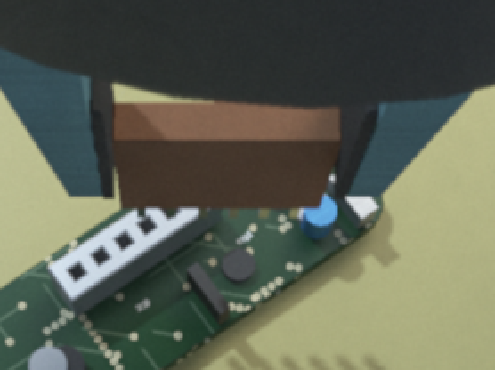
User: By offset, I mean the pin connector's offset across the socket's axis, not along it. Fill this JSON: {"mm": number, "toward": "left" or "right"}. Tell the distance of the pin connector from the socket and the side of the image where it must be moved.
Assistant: {"mm": 14.3, "toward": "left"}
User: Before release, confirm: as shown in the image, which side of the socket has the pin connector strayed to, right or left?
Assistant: Right
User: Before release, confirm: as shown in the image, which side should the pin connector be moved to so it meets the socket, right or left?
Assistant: Left
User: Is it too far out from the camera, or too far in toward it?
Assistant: Too far in toward the camera, 1.7 mm.
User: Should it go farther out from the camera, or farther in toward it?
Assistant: Farther out from the camera, 1.7 mm.
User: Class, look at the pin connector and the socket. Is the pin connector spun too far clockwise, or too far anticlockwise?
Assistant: clockwise
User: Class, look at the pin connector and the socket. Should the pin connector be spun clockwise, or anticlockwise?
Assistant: anticlockwise
